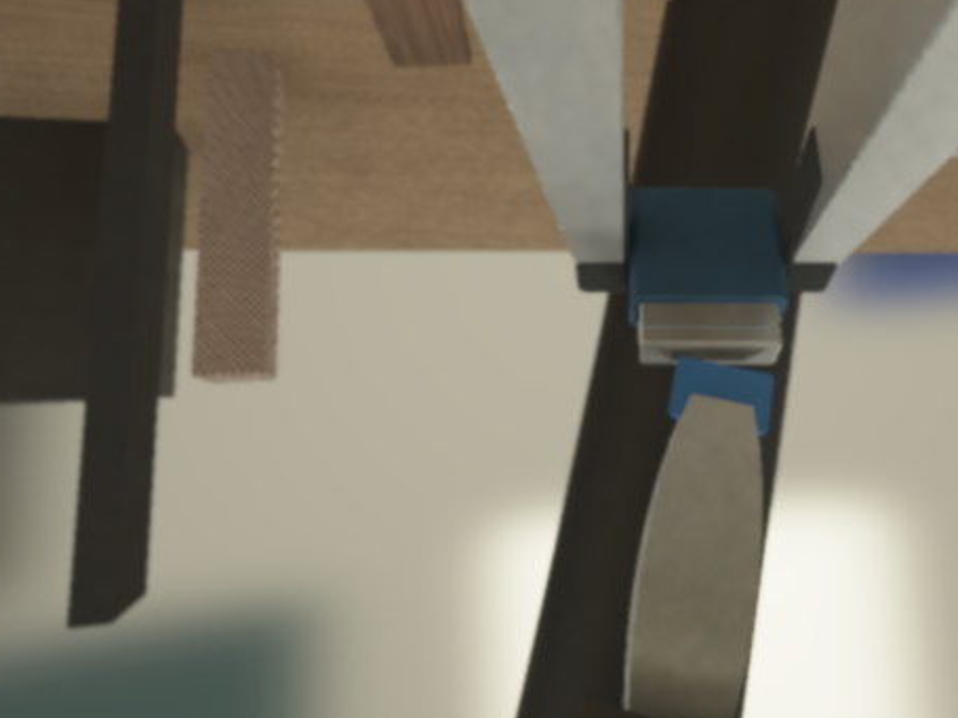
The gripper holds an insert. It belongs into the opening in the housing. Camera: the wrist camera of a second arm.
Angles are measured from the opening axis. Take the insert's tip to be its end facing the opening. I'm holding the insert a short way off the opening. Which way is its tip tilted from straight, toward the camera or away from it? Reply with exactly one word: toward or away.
toward
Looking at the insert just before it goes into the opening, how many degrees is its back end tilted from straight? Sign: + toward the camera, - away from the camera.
-4°
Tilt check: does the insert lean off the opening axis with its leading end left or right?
Right
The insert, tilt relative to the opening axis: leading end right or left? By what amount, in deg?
11° right
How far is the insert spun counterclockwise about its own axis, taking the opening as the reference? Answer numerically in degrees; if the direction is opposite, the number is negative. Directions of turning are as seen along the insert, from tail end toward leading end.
-3
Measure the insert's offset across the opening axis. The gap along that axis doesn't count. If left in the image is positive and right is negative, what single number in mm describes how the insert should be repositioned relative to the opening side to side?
+2 mm
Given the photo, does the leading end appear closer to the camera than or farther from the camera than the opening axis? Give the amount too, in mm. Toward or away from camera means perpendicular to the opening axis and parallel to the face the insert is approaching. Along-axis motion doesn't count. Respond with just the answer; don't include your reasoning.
1 mm closer
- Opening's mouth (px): [709, 354]
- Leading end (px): [724, 368]
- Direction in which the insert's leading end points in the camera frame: [0.19, -0.88, 0.43]
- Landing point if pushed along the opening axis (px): [723, 351]
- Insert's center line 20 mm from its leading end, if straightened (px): [733, 513]
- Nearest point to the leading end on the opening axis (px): [710, 371]
